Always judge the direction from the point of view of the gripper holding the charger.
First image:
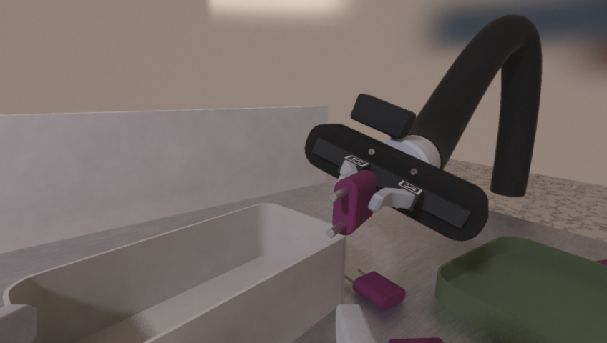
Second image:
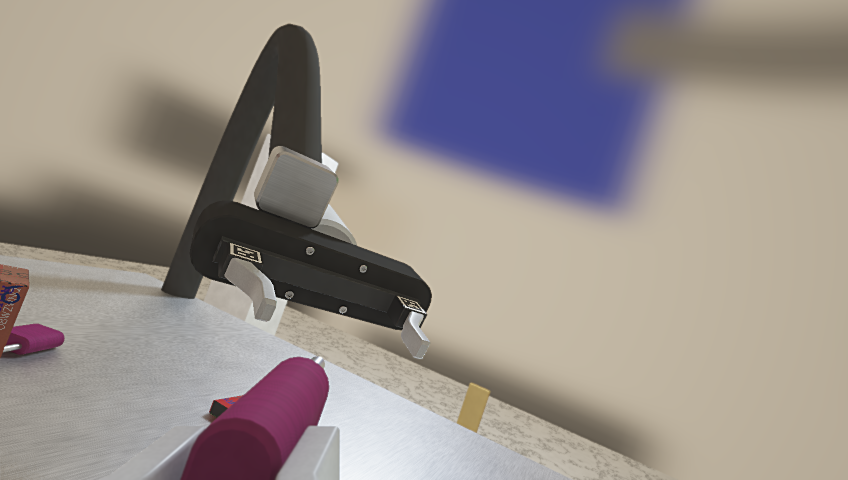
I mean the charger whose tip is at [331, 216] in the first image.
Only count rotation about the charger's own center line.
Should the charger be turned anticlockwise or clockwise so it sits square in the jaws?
Anticlockwise
